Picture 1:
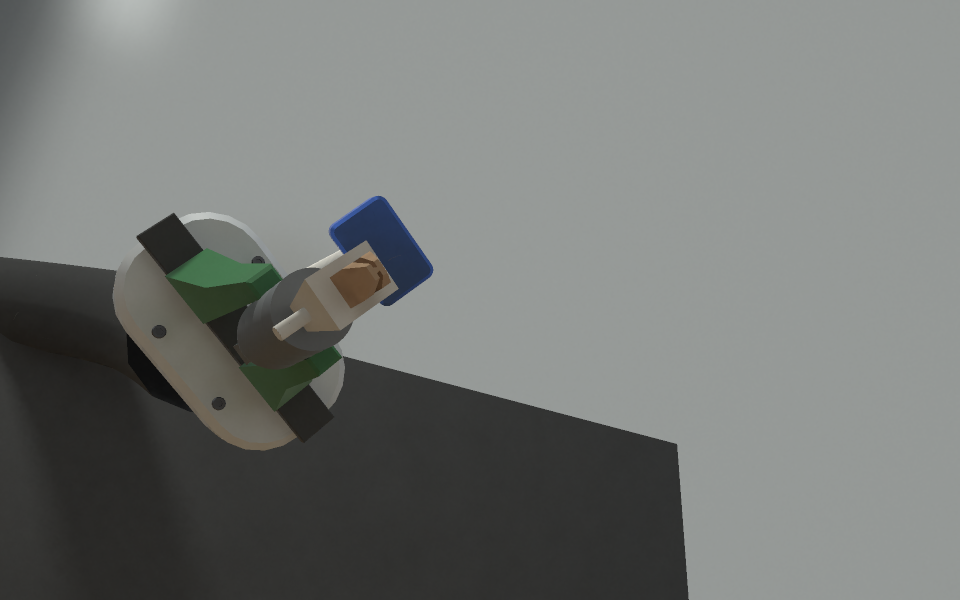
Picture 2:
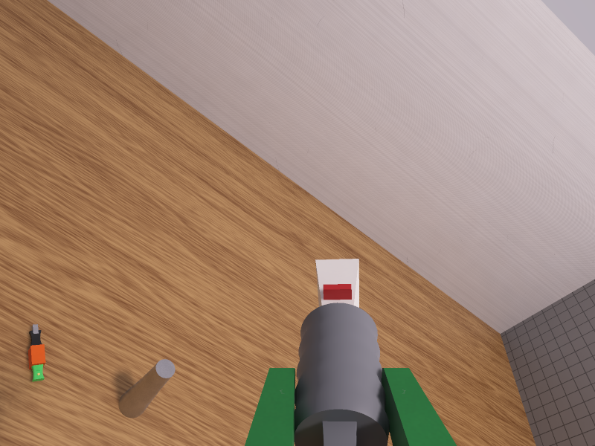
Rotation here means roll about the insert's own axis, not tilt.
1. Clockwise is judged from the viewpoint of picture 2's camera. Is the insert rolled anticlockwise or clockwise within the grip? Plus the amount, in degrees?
Anticlockwise, 4 degrees
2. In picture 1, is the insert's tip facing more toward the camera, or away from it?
Toward
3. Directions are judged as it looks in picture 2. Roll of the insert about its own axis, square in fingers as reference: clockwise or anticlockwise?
Anticlockwise
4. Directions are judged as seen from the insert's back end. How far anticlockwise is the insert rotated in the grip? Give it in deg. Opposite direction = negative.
+4
